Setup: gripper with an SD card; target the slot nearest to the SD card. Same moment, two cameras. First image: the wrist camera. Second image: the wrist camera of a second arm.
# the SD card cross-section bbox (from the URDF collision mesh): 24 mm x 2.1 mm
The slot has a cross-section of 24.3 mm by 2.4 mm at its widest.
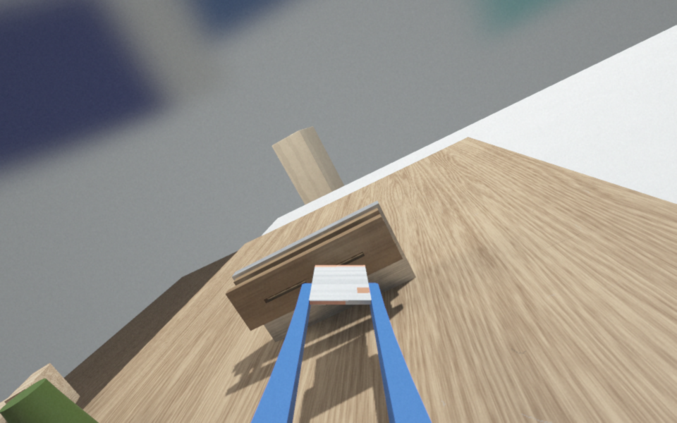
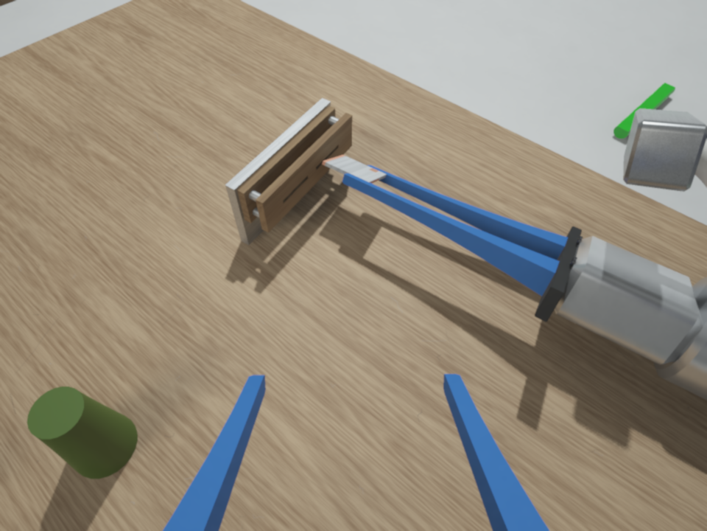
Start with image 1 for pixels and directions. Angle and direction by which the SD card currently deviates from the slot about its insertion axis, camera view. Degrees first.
27.3° clockwise

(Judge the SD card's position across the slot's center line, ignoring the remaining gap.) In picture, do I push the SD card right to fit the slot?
Yes

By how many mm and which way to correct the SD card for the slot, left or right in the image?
1.0 mm right
